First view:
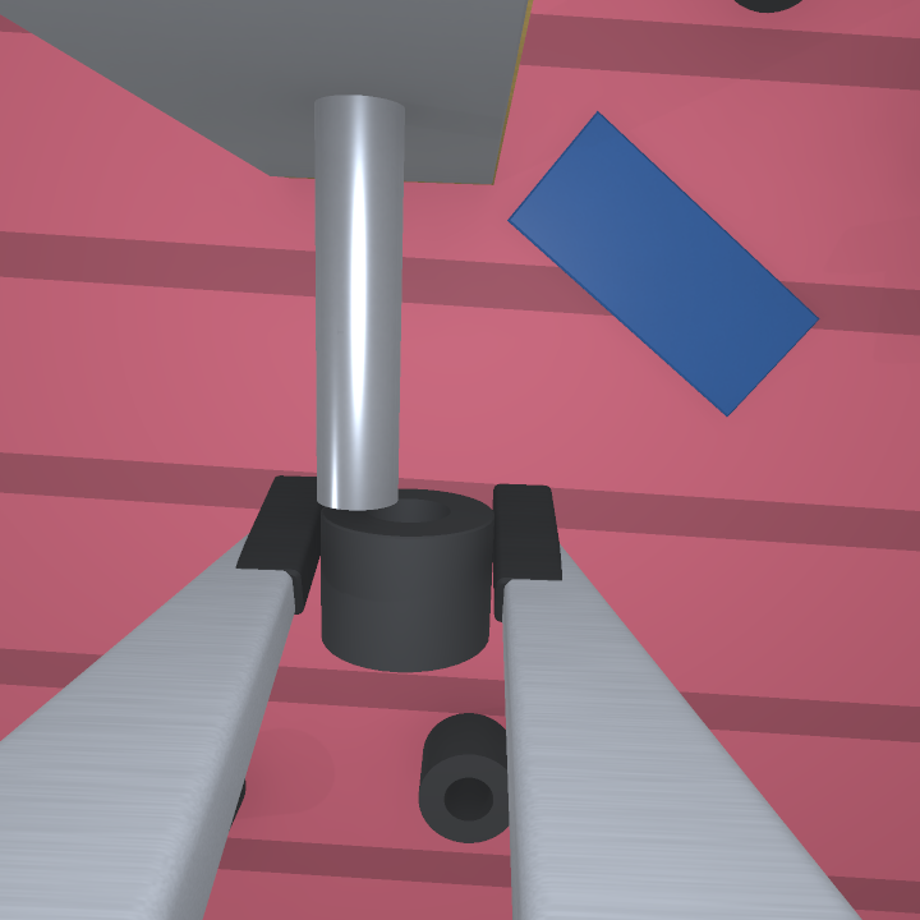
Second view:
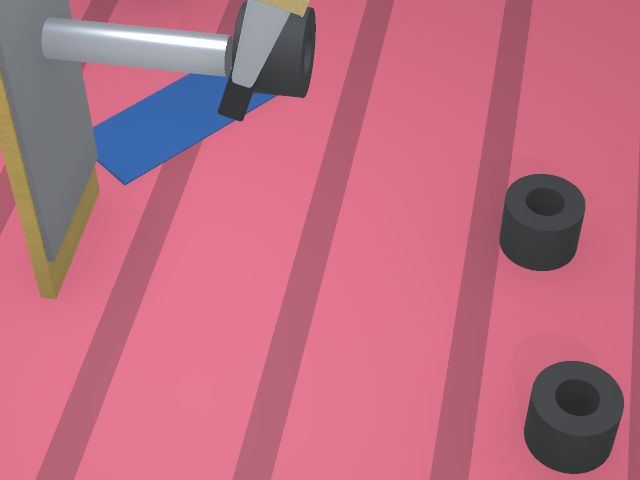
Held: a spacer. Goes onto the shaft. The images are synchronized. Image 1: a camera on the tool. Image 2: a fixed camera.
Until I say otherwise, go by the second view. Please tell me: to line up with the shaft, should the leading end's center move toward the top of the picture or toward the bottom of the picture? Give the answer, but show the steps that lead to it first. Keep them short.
Leading end at x=241, y=46, shaft at x=229, y=56
Gap along the axis ≈ 2.0 mm
Pushed straight on, it lands at x=234, y=45
Its miss has a component of 11.1 px toward the top of the picture
Scale that way ≈ 3.52 px/mm
Offset = 11.1 / 3.52 = 3.2 mm
=> Down
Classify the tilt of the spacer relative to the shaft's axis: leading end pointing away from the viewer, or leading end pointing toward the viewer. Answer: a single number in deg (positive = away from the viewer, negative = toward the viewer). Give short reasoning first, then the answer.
If it were straight, the spacer would be seen about 79° from end-on
It's seen about 79° from end-on
Its rear end leans 79 - 79 = 0°
=> 0
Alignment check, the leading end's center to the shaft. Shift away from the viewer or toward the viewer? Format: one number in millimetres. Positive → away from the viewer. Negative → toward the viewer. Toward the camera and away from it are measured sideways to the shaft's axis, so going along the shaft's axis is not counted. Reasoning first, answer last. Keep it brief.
The second view: leading end at x=241, y=46, shaft at x=229, y=56
The first view: leading end at x=408, y=510, shaft at x=357, y=499
Let g be the gap along the axis, d the offset away from the second view's camera, and s the offset downward in the second view
s ≈ -3.1 mm
In the second view it looks 3.3 mm out along the axis: 0.98 g + 0.2 d = 3.3
In the first view it looks 7.5 mm across the axis (right is positive): 0.85 d - 0.52 s = 7.5
Solving: g = 2.0 mm, d = 6.9 mm
=> -6.9
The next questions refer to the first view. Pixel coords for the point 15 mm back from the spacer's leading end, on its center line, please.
x=406, y=603
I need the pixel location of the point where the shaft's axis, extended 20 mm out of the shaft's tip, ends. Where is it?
x=357, y=626
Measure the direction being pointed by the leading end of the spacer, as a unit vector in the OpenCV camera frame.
[0.03, -0.98, -0.21]
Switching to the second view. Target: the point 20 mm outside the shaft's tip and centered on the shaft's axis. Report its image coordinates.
x=298, y=63
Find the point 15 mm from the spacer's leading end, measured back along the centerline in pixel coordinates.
x=292, y=51
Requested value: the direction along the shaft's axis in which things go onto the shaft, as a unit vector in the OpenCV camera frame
[-0.99, -0.12, 0.12]
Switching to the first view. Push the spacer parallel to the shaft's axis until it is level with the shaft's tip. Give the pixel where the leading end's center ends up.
x=408, y=497
